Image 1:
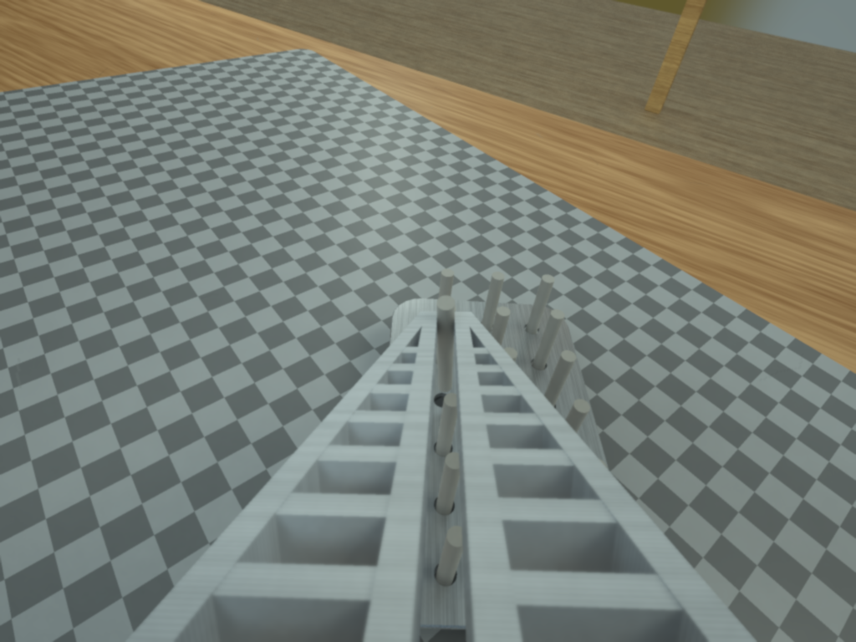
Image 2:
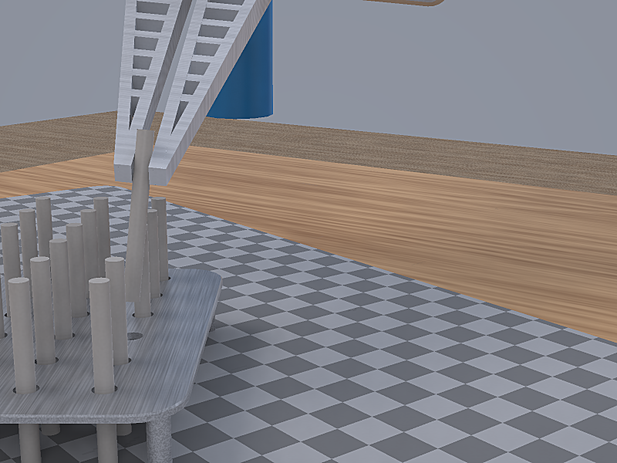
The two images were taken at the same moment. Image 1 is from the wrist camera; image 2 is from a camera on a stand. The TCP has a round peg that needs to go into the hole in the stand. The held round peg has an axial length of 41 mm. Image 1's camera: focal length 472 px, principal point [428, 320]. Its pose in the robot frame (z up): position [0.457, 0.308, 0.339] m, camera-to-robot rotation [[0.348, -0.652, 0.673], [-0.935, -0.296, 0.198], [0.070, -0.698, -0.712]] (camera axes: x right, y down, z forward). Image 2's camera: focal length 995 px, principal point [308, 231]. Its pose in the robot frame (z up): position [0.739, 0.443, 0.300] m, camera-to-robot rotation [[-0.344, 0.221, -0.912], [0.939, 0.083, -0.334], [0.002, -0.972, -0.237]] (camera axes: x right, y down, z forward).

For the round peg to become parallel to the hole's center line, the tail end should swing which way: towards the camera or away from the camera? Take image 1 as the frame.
Away
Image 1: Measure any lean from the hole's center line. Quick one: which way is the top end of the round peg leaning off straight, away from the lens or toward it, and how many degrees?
Toward the lens, 11°
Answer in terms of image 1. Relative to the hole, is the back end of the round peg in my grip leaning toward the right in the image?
No
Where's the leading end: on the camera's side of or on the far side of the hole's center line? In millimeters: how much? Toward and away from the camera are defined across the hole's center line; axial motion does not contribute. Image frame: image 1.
0.9 mm to the camera's side
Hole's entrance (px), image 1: [442, 400]
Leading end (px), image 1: [445, 385]
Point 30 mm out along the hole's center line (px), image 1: [452, 334]
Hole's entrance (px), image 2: [131, 336]
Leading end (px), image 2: [131, 300]
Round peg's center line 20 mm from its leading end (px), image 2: [138, 217]
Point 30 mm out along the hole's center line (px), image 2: [126, 214]
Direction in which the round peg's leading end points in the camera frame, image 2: [-0.10, 0.99, 0.06]
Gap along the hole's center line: 8.6 mm
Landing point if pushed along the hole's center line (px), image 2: [132, 334]
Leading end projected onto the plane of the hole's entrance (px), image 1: [442, 402]
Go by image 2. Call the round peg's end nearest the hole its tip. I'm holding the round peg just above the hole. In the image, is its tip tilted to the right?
No
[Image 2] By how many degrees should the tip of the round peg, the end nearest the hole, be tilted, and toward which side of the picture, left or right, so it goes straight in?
7° to the right
